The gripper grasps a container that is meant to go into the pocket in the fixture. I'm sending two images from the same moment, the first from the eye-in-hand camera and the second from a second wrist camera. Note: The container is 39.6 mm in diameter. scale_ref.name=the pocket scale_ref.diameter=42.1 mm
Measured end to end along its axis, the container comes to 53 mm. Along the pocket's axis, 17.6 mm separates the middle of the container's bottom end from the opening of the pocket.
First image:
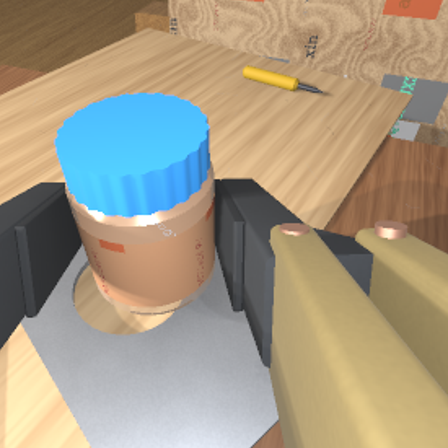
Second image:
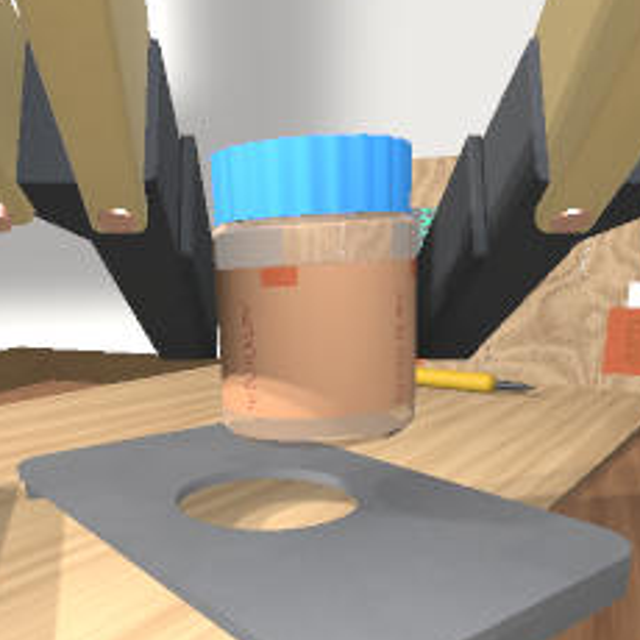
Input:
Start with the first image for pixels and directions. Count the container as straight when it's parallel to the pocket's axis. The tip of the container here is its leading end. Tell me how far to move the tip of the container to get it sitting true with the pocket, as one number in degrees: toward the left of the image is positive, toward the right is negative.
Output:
2°
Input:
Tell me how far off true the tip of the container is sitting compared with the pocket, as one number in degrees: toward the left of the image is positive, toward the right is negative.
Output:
-2°
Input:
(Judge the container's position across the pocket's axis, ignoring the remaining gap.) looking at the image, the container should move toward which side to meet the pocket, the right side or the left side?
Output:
the left side
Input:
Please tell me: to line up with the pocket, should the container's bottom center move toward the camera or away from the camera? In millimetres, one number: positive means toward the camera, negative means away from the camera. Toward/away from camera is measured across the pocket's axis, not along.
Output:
-8.3
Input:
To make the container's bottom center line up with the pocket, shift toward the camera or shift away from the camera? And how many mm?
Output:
Away, 8.3 mm
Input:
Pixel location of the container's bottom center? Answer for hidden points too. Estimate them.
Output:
(155, 266)
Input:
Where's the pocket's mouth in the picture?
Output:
(129, 283)
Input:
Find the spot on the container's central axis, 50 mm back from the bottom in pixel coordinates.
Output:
(133, 139)
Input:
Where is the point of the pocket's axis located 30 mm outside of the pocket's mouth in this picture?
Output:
(119, 227)
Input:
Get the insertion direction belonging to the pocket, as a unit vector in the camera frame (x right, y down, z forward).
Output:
[0.02, 0.73, 0.68]
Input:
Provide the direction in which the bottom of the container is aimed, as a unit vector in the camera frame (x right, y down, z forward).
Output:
[0.06, 0.74, 0.68]
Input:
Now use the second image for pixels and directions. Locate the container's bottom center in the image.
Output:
(319, 426)
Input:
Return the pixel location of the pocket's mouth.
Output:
(268, 495)
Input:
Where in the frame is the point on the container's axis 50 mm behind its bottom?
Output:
(310, 169)
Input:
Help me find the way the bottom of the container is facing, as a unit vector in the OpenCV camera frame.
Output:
[0.05, 0.95, 0.30]
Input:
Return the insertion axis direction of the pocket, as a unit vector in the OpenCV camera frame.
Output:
[0.01, 0.95, 0.30]
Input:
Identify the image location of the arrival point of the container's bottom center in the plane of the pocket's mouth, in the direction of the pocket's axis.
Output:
(318, 504)
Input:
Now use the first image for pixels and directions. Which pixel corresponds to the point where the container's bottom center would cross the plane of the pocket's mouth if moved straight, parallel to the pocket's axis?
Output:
(158, 297)
